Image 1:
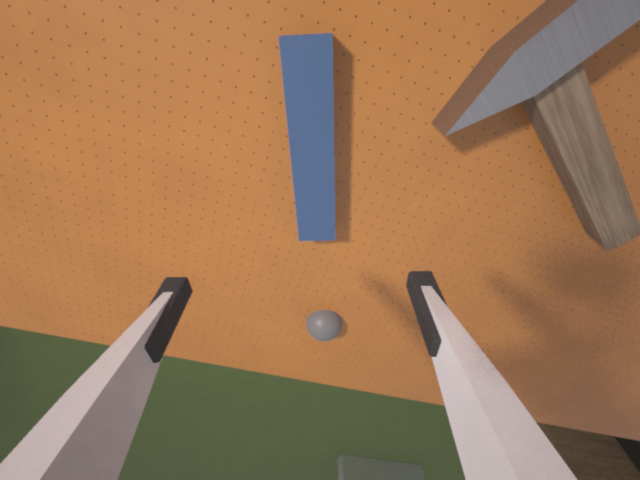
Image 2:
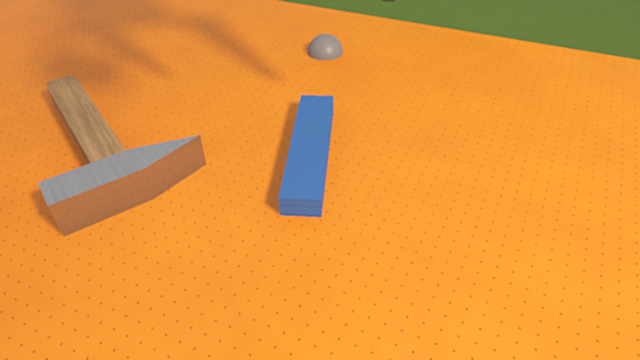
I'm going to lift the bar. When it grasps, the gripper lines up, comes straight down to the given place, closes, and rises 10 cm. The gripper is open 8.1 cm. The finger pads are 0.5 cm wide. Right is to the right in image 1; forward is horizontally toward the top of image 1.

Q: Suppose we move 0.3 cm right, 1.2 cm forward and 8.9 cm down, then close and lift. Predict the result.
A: The fingers miss it, and close on air.

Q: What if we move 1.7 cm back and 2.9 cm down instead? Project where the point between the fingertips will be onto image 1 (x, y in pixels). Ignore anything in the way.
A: [303, 264]

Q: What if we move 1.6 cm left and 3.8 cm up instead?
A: [232, 377]
